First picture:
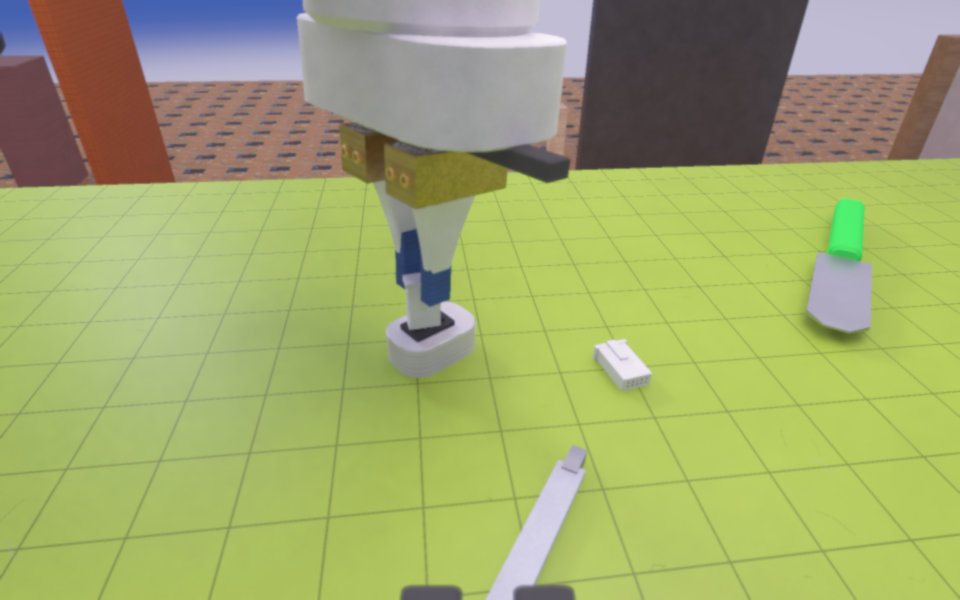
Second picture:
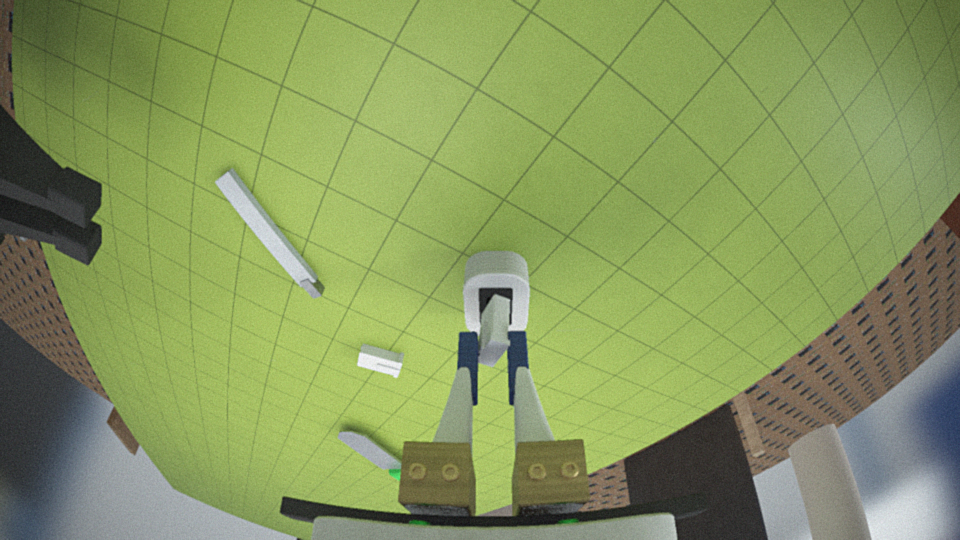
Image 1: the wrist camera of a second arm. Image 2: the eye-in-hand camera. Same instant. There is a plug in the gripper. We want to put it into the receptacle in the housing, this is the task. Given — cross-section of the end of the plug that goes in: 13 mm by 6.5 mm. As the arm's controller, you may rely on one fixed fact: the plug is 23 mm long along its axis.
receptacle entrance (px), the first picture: [427, 322]
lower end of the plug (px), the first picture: [423, 323]
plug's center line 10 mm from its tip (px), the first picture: [423, 303]
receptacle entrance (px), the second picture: [495, 309]
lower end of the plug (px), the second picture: [495, 307]
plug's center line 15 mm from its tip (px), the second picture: [493, 337]
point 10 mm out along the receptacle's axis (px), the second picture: [495, 328]
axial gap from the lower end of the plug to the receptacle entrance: 0.6 mm
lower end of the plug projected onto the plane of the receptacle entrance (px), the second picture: [495, 305]
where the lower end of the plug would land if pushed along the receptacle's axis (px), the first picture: [423, 324]
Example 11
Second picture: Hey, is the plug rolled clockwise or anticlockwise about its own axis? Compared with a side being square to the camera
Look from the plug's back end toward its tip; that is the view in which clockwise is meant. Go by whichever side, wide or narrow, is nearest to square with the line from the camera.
clockwise
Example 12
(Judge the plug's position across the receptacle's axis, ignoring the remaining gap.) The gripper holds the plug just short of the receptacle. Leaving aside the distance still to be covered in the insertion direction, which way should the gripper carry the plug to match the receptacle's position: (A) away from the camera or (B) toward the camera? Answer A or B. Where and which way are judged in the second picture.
A
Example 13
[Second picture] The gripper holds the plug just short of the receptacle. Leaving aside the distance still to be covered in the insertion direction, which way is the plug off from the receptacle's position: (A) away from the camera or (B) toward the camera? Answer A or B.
B
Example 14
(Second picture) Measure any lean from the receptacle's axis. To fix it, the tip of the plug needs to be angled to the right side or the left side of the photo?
It needs to be angled to the left side.
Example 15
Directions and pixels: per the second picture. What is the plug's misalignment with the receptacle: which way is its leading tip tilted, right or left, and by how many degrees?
Right, 3 degrees
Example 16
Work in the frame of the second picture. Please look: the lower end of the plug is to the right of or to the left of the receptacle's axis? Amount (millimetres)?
left, 0.1 mm
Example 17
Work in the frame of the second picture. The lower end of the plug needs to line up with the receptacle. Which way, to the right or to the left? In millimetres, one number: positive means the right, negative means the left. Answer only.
0.1
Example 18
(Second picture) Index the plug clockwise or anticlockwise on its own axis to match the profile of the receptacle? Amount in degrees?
anticlockwise, 24 degrees
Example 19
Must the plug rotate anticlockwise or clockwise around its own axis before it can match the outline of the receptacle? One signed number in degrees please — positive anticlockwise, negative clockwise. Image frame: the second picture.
24
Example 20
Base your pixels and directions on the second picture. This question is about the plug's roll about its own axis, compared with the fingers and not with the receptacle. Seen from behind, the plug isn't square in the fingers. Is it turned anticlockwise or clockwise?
clockwise
